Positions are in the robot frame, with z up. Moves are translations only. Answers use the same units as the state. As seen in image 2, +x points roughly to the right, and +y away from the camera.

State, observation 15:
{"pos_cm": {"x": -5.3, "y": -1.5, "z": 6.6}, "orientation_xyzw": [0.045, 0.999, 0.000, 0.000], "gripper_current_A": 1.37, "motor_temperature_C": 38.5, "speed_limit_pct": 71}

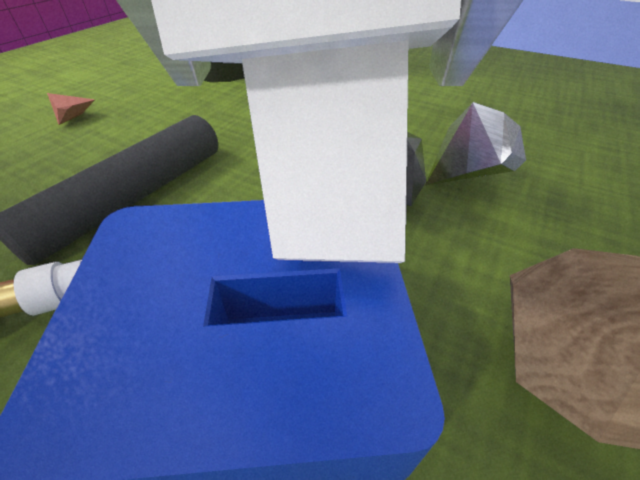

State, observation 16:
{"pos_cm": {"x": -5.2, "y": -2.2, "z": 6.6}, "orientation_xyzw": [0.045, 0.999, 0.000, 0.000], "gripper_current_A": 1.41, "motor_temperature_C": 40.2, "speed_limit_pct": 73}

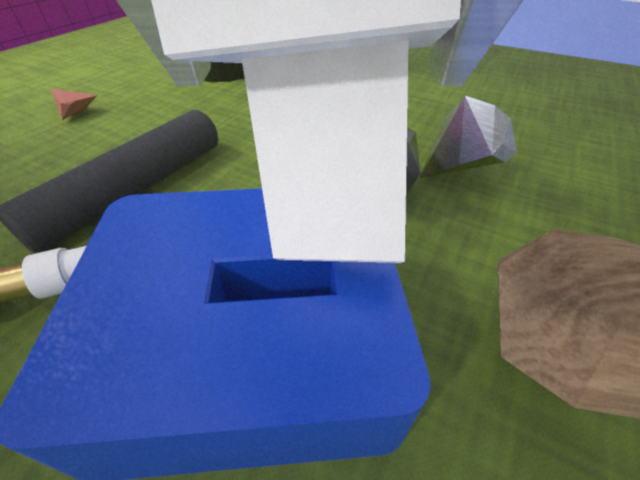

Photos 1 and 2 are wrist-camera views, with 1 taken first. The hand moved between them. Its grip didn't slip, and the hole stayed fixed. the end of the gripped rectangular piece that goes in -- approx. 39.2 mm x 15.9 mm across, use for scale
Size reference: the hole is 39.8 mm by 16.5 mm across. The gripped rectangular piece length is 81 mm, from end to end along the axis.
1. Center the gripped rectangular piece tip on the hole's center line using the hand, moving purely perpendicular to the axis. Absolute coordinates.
{"x": -7.4, "y": -2.4, "z": 6.6}
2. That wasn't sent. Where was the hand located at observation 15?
{"x": -5.3, "y": -1.5, "z": 6.6}
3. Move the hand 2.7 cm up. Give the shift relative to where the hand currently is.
{"x": 0.0, "y": 0.0, "z": 2.7}
